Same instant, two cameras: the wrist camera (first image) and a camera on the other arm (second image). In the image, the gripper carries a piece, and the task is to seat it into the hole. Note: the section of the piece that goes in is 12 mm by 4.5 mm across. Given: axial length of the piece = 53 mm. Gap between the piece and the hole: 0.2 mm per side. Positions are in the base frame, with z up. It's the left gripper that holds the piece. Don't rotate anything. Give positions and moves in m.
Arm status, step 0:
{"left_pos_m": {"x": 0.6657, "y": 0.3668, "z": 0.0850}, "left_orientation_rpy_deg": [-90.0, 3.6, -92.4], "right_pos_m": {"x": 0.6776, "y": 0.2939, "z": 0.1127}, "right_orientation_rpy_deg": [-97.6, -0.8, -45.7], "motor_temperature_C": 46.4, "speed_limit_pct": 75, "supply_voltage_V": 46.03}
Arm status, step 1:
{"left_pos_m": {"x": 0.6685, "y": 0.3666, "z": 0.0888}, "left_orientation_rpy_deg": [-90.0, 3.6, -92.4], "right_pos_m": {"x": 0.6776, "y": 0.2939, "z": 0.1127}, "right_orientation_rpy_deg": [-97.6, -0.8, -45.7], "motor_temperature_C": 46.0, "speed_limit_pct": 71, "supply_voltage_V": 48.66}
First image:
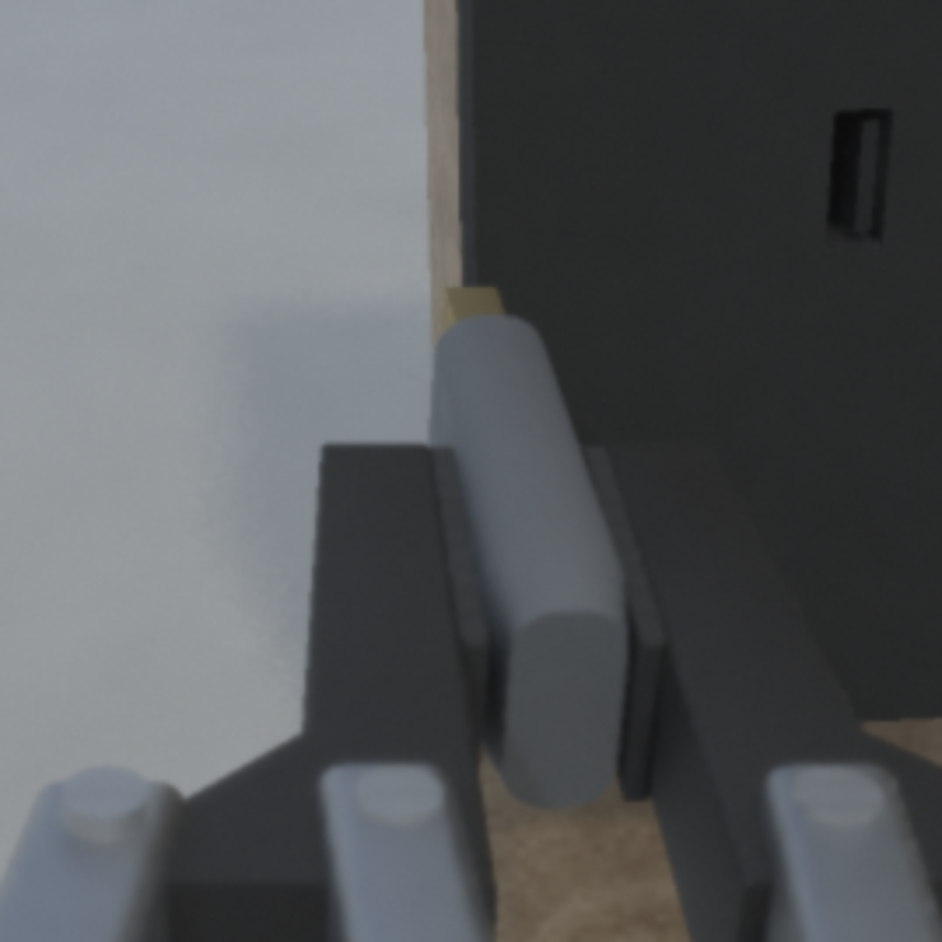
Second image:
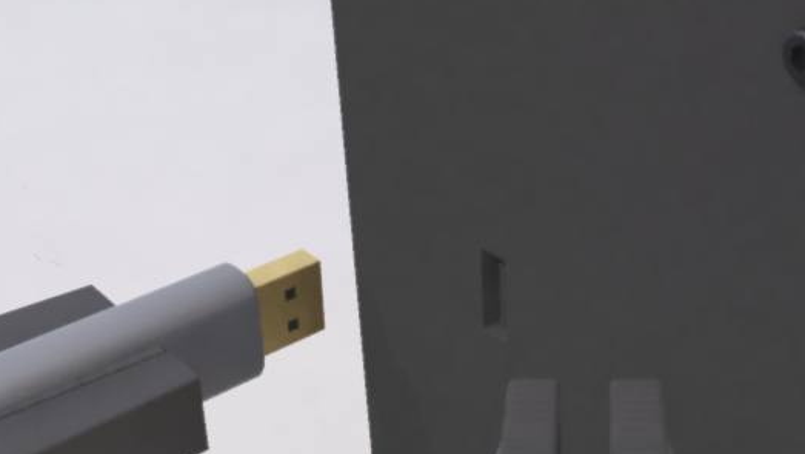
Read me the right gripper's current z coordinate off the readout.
0.1127
